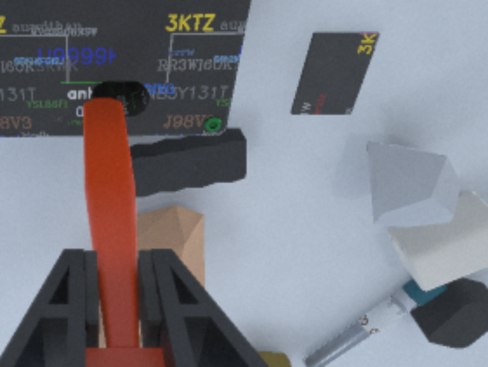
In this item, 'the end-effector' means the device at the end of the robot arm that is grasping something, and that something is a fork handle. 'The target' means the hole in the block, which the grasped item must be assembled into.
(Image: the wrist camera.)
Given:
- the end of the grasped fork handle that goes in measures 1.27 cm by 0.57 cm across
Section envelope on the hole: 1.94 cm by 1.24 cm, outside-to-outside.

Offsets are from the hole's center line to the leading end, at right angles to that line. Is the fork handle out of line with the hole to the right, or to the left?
left

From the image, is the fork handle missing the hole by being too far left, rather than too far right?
Yes

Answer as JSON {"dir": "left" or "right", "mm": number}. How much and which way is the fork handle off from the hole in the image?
{"dir": "left", "mm": 5.6}
